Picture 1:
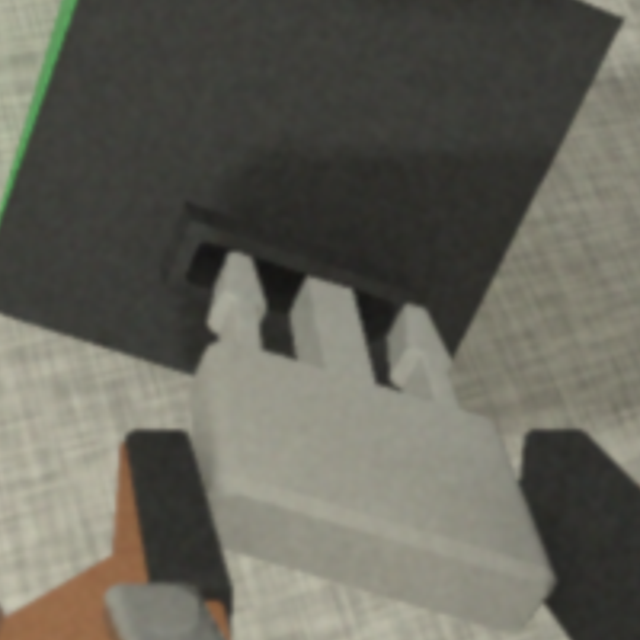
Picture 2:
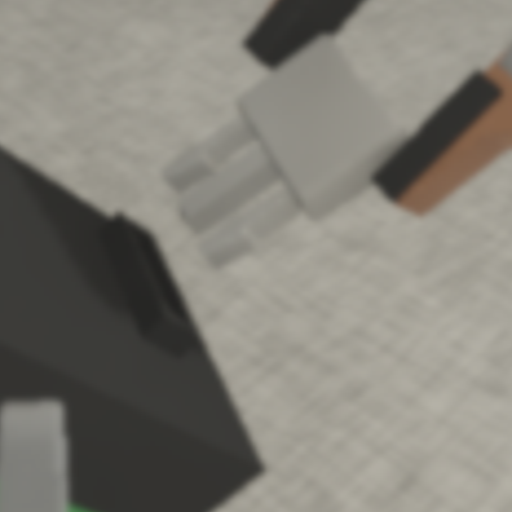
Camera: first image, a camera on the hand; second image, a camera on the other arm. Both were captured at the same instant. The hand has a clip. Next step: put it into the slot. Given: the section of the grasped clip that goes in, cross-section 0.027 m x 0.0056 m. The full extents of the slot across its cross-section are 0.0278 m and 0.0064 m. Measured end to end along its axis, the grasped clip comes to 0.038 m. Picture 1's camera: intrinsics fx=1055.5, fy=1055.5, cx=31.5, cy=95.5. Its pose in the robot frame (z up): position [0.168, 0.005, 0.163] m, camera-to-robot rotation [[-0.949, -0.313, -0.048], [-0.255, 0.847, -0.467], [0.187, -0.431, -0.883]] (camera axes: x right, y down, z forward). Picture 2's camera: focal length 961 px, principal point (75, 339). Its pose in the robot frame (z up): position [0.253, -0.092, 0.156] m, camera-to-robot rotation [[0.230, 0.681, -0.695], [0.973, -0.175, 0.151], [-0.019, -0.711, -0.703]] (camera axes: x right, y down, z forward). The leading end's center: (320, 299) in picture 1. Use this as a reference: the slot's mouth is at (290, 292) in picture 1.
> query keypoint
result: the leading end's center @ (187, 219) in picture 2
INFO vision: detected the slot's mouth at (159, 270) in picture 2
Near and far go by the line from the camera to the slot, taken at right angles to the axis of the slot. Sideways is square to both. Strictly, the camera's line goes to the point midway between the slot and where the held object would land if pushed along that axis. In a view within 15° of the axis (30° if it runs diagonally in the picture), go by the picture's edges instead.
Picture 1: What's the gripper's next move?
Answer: Tilt the clip's tail end 8.3° right and 6.5° to the near side, pivoting on its leading end. Turn it 2.4° clockwise, as seen from its tail end. Shift the clip 0.30 cm left and 0.42 cm to the far side. Then push it straight in.
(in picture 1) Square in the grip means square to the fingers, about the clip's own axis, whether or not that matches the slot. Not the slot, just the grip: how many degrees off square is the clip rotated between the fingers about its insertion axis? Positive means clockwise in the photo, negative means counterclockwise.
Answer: 15.1°
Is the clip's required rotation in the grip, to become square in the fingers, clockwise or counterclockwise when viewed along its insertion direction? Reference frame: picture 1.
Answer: Counterclockwise
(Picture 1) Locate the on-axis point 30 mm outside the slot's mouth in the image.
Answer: (346, 424)
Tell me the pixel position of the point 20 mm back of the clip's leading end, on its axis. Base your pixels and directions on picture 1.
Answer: (343, 416)
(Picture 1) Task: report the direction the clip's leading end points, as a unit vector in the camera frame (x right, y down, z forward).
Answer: [0.12, -0.43, 0.89]
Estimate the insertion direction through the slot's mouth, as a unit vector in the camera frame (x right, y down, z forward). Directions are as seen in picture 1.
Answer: [0.04, -0.28, 0.96]
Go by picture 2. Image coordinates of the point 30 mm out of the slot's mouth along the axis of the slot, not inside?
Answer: (276, 159)
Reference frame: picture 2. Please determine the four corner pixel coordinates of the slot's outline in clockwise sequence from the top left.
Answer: (128, 220), (149, 234), (193, 325), (170, 312)
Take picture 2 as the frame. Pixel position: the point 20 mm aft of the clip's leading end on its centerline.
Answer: (280, 154)
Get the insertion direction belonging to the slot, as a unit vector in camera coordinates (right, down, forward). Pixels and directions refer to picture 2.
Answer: [-0.66, 0.63, 0.40]
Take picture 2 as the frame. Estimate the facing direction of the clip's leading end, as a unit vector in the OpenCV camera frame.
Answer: [-0.79, 0.54, 0.30]
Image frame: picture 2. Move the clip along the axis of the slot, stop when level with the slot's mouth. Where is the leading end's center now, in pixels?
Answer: (142, 262)
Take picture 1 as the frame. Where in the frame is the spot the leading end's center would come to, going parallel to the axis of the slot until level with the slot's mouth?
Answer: (300, 257)
